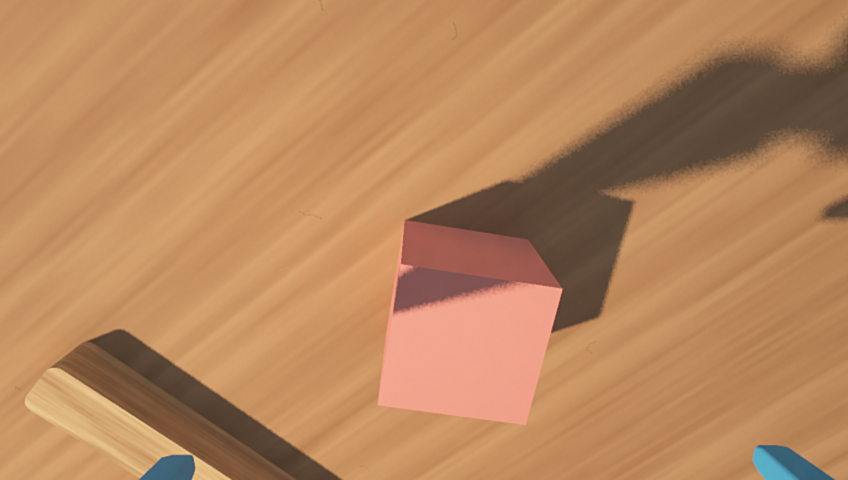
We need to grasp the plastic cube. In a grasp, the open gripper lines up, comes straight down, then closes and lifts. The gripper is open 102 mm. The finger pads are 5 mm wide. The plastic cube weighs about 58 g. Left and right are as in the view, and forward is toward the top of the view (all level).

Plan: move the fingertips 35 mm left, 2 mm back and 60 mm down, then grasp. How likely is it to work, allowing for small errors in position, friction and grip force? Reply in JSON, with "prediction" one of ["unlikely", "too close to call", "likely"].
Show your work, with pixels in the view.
Open fingertips: [161, 321] and [506, 317]
Their height above the table: 18 mm
Way in: a finger hits the plastic cube at [522, 361].
Answer: {"prediction": "unlikely"}

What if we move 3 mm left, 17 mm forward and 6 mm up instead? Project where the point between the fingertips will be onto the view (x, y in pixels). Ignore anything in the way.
[466, 395]
